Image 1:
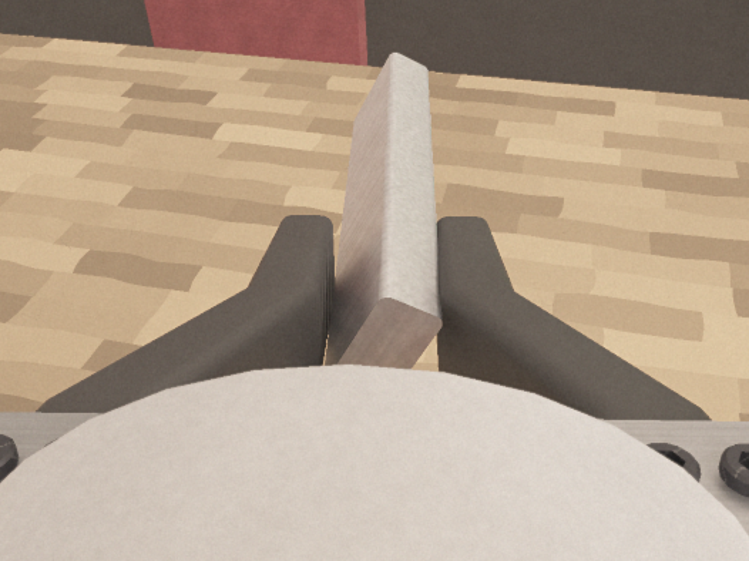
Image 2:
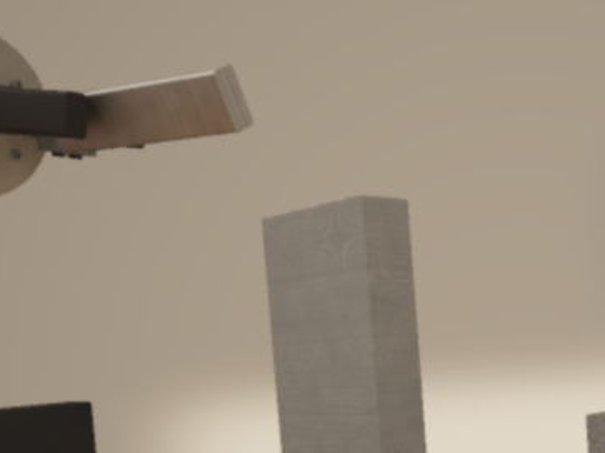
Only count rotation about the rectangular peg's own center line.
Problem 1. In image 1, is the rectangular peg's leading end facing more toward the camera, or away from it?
Away

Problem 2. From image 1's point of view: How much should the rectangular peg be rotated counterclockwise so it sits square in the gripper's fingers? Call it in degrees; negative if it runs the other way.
27

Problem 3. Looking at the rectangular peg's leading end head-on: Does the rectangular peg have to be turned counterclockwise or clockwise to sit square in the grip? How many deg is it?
Clockwise, 27 degrees
